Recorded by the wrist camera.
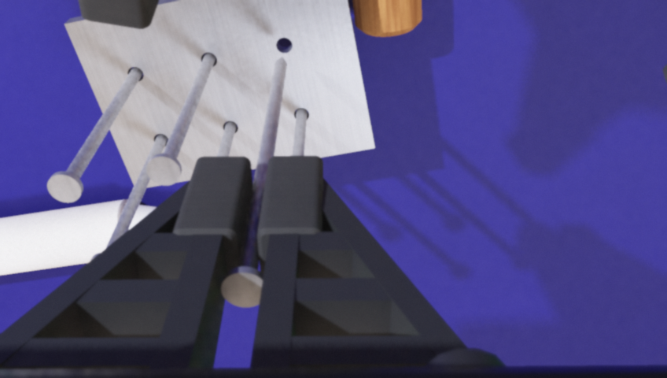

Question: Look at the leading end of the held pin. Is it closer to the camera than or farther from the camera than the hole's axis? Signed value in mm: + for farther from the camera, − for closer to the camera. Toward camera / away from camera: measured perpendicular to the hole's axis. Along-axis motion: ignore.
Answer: 0
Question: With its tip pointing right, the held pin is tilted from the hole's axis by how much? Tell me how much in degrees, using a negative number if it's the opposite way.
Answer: 0
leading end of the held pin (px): (282, 57)
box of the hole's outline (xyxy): [276, 37, 292, 53]
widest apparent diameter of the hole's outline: 17 px
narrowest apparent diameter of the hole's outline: 15 px
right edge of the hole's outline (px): (292, 47)
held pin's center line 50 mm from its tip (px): (258, 206)
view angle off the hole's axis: 21°
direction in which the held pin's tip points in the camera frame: [0.00, -0.55, 0.83]
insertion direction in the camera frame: [0.00, -0.55, 0.84]
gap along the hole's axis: 7 mm
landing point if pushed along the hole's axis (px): (284, 44)
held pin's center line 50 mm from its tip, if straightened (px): (257, 205)
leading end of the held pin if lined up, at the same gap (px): (282, 58)
